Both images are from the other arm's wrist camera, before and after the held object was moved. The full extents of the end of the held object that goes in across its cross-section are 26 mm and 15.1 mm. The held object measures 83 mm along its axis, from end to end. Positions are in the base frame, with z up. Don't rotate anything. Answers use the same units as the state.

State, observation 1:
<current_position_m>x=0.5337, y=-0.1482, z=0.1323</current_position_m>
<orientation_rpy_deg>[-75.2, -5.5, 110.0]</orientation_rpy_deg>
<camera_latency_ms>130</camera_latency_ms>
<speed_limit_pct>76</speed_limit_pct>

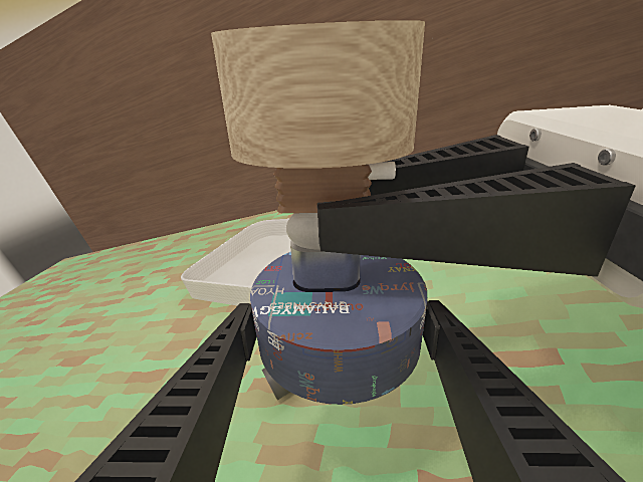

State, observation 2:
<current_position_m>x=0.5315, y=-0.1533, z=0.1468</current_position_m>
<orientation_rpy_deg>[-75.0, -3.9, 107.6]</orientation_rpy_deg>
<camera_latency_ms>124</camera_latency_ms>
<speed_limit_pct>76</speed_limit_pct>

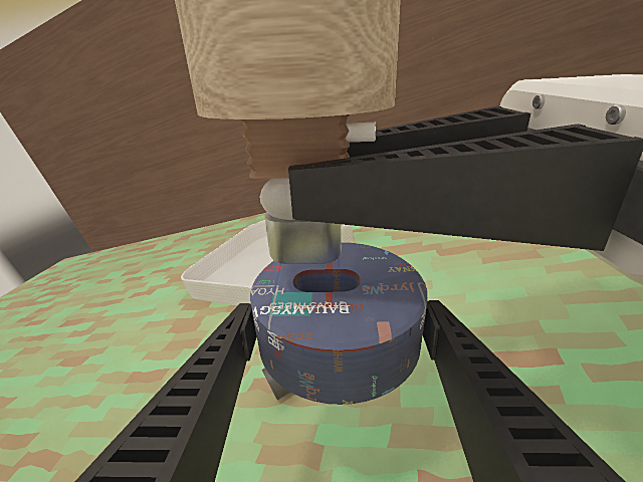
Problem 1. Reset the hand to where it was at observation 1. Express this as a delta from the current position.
x=0.0022, y=0.0051, z=-0.0145

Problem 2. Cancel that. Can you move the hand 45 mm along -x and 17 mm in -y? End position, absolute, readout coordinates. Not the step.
x=0.4865, y=-0.1703, z=0.1468
